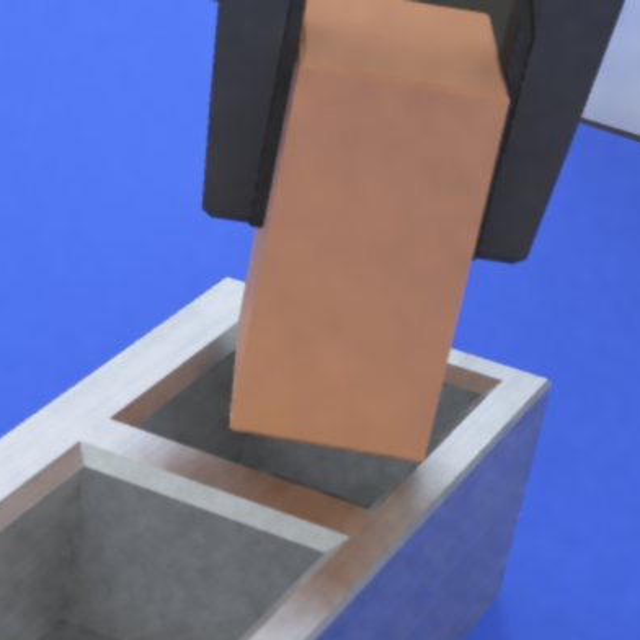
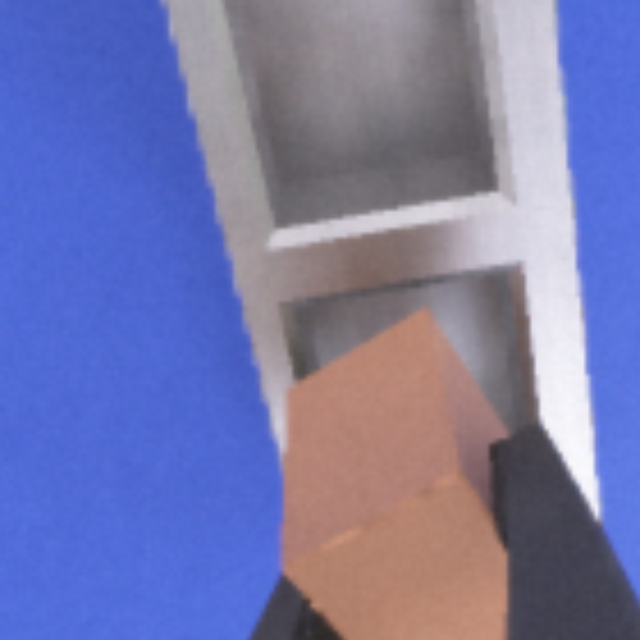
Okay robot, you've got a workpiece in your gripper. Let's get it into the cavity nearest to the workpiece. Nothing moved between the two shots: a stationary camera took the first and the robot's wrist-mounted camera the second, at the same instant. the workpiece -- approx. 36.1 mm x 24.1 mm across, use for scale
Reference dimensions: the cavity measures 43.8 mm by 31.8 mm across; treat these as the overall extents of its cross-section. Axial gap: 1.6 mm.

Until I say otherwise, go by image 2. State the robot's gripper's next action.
Twist the workpiece 22° clockwise, as seen from its tail end. Then guide it straight in.
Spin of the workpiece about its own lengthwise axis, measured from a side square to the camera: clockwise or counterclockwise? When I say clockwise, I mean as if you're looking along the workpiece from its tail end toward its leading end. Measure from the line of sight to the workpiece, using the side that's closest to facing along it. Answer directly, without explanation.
counterclockwise
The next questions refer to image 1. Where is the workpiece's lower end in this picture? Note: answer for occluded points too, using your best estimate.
[325, 389]
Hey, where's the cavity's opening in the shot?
[313, 398]
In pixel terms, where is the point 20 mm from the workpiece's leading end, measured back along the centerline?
[356, 245]
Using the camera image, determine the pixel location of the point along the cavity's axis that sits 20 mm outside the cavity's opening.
[341, 256]
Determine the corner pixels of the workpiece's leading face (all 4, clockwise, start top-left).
[242, 323], [408, 351], [417, 462], [233, 430]
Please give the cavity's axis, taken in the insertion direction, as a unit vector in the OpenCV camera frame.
[-0.12, 0.87, 0.47]
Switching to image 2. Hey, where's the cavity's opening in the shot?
[425, 428]
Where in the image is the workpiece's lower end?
[419, 438]
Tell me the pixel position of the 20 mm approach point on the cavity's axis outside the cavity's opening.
[436, 494]
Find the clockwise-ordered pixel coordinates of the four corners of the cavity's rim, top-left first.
[293, 313], [510, 276], [541, 529], [350, 562]
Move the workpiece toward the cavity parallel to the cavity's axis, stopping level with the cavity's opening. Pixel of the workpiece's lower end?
[418, 433]
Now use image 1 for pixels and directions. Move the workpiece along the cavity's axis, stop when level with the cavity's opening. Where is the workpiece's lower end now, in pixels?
[323, 399]
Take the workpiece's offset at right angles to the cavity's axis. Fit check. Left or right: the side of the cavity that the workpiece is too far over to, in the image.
Right
